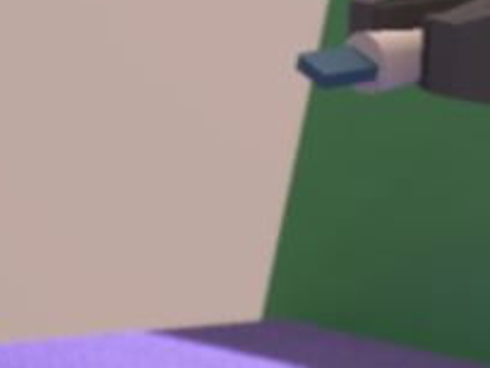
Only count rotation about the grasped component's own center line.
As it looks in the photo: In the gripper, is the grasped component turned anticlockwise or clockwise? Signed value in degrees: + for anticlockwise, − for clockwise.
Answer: -18
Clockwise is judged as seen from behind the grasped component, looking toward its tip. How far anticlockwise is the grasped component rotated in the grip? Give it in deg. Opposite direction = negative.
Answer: +18
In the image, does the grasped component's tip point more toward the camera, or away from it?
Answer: Toward
